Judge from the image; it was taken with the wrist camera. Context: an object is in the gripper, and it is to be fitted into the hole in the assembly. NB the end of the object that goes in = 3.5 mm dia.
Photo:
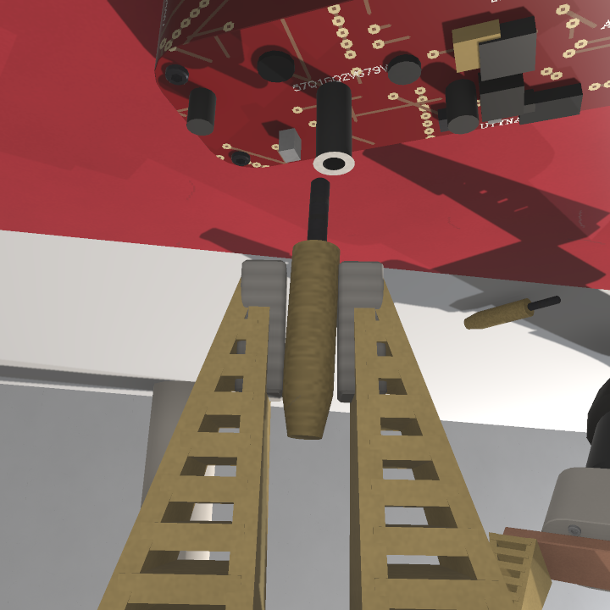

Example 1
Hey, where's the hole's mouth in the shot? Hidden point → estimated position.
(333, 163)

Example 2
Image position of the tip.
(320, 181)

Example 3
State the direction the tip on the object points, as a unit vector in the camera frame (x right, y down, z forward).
[0.06, -0.94, 0.34]

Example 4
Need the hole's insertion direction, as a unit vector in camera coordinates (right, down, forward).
[0.02, -0.94, 0.34]

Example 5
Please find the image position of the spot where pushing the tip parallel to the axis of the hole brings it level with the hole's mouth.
(320, 180)

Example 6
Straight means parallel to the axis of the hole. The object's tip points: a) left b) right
b

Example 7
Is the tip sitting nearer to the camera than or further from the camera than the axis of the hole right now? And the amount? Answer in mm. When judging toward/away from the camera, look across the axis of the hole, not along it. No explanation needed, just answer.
further, 5.3 mm

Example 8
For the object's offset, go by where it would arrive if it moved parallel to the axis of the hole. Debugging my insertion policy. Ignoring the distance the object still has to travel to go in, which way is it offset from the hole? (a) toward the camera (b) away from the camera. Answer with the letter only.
b

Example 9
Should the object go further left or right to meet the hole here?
right

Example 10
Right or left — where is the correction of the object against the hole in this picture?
Right
